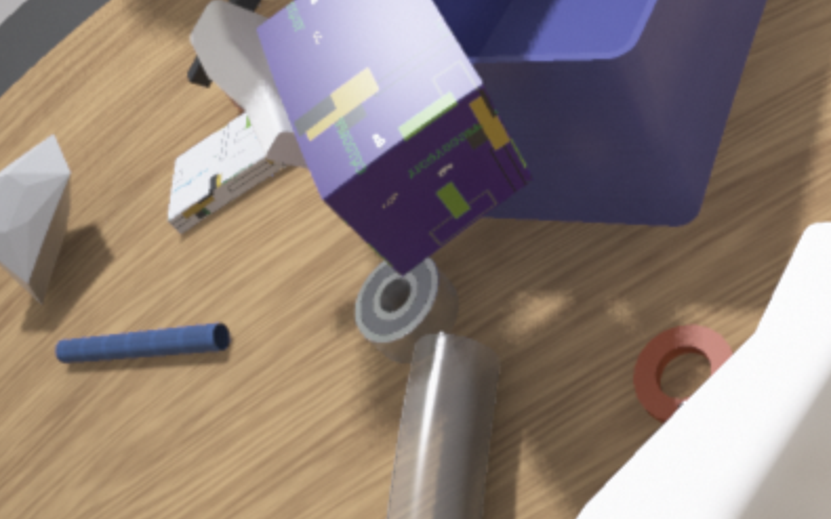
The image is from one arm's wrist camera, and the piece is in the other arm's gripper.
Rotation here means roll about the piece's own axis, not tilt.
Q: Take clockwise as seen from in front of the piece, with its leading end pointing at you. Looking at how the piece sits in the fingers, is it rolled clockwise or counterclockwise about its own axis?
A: clockwise
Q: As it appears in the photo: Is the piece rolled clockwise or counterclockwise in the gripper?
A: clockwise
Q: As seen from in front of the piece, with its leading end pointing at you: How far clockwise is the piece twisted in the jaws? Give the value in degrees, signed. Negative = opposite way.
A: 27
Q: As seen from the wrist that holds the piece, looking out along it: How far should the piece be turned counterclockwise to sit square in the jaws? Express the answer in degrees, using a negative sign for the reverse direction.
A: -27
